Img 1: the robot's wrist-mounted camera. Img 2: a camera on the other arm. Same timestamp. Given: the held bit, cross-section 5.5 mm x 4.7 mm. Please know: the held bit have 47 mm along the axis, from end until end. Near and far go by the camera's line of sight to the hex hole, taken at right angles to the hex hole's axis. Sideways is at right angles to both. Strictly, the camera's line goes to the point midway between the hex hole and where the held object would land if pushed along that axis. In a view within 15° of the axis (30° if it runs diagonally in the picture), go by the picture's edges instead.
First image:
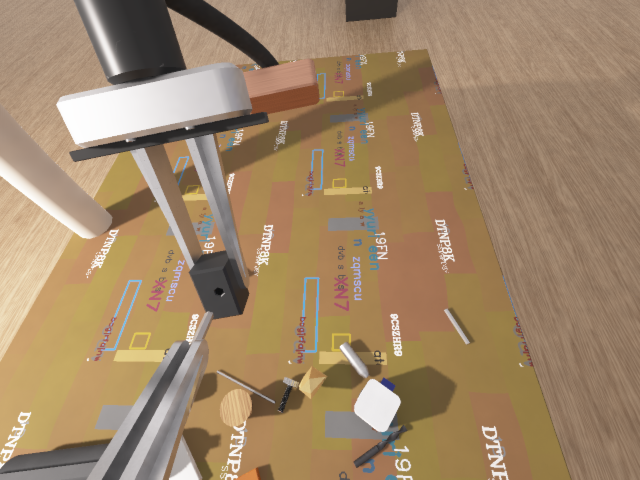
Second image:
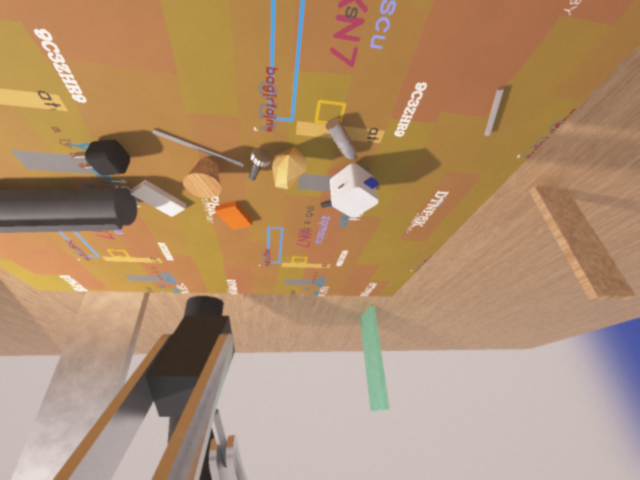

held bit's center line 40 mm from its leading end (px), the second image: (225, 456)
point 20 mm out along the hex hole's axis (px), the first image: (209, 311)
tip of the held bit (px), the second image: (213, 412)
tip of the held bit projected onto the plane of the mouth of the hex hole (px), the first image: (219, 293)
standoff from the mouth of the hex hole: 22 mm
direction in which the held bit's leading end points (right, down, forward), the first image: [-0.06, -0.40, 0.92]
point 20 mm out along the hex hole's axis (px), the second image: (212, 412)
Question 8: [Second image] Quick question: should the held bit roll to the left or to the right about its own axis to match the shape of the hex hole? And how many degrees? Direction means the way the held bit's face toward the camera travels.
Can't tell exactly from this view: somewhere between 28° left and 1° right. A closer look or another angle would help.
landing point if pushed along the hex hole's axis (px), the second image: (207, 383)
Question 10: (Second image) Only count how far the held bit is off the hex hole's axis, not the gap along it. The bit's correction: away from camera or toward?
Toward the camera.
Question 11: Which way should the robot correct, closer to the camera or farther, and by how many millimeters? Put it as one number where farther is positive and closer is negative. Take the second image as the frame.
-1 mm
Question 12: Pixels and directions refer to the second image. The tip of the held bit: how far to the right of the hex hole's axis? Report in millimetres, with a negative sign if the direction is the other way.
+1
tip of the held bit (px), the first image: (209, 314)
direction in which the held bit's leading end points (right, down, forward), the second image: [-0.03, -0.91, -0.42]
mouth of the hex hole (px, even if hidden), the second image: (206, 386)
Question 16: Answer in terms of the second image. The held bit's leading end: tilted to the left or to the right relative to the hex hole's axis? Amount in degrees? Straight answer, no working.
left, 1°
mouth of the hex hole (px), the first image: (219, 292)
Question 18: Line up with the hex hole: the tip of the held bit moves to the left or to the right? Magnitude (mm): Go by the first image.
left, 1 mm
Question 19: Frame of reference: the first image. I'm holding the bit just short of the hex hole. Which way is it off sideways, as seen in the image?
Right.
